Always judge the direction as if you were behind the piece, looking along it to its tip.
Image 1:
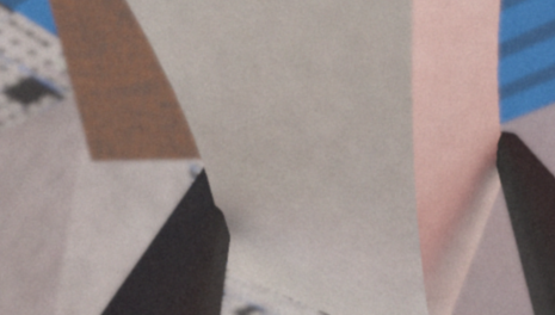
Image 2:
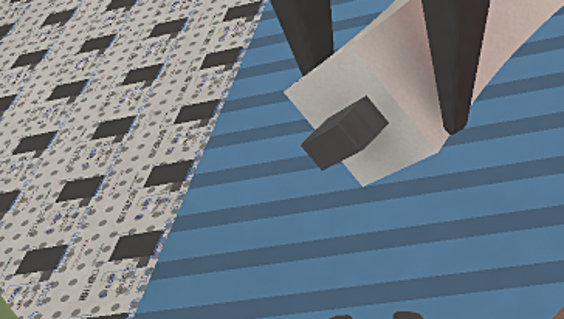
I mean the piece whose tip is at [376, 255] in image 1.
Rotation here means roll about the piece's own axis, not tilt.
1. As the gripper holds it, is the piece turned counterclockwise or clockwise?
Clockwise
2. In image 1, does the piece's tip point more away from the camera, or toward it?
Away
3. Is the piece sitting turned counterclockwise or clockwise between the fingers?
Clockwise
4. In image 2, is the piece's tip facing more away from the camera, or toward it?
Toward
